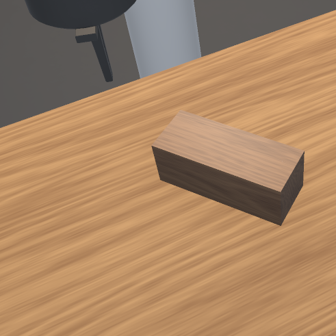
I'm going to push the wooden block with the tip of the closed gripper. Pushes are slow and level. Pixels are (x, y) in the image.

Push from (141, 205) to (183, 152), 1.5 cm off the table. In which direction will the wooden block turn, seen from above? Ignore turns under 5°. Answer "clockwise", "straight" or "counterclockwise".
clockwise
